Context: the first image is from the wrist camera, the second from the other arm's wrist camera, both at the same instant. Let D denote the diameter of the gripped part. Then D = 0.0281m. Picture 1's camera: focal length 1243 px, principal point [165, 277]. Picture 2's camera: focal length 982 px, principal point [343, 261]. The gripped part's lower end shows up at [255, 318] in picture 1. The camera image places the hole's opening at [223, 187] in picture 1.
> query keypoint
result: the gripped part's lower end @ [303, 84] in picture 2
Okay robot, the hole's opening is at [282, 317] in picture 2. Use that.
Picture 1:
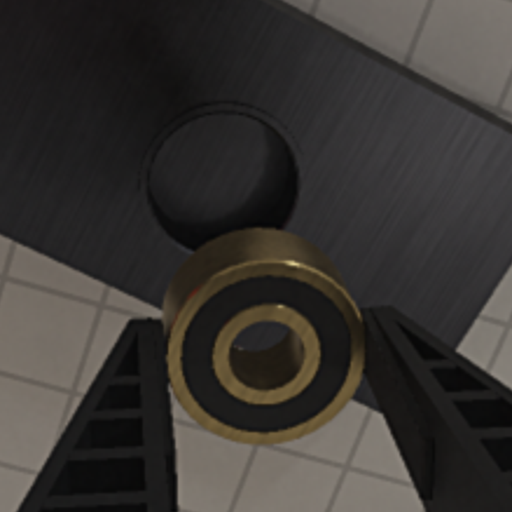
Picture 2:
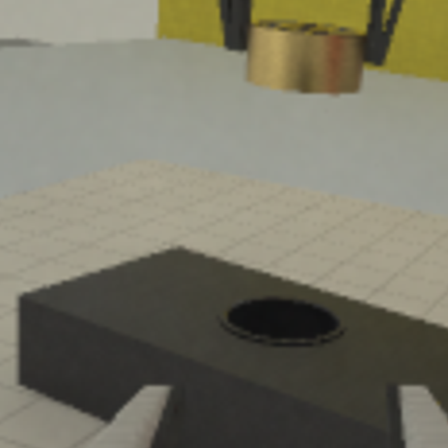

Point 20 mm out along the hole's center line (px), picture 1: [233, 220]
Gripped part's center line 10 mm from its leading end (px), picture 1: [263, 345]
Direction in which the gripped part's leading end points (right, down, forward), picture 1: [-0.04, -0.36, 0.93]
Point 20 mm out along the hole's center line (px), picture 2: [288, 242]
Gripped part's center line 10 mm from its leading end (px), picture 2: [306, 41]
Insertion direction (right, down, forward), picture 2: [-0.09, 0.95, 0.30]
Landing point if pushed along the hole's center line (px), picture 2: [284, 314]
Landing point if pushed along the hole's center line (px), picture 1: [222, 198]

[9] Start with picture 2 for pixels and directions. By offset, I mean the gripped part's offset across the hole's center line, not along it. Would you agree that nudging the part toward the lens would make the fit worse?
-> No

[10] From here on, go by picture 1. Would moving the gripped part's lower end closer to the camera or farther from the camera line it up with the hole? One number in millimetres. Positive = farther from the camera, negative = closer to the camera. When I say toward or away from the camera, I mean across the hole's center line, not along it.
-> -2.0

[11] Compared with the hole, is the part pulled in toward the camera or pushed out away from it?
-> Pushed out
